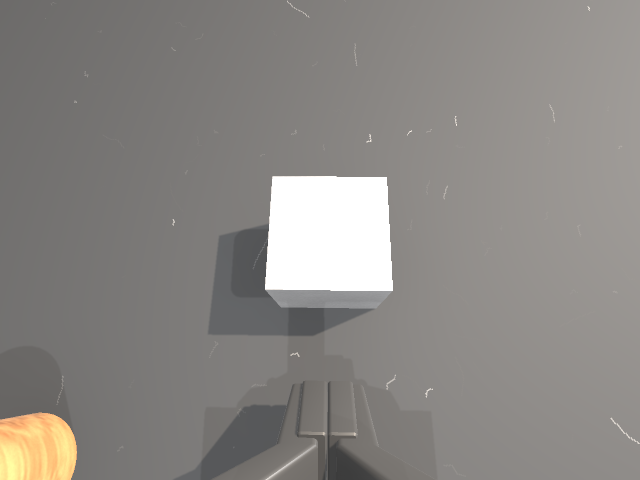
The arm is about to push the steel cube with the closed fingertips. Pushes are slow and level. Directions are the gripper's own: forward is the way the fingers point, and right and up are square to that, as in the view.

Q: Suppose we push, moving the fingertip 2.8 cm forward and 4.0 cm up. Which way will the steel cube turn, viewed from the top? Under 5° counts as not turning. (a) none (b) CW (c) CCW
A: a

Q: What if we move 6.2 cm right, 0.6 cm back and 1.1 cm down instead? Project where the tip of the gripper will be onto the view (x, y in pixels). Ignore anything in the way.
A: [521, 456]

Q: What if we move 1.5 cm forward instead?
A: [327, 382]

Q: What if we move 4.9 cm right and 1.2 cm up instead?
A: [482, 385]

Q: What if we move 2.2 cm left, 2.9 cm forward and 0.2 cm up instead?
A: [275, 354]

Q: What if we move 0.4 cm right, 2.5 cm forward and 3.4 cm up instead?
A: [338, 286]

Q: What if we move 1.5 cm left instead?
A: [281, 412]
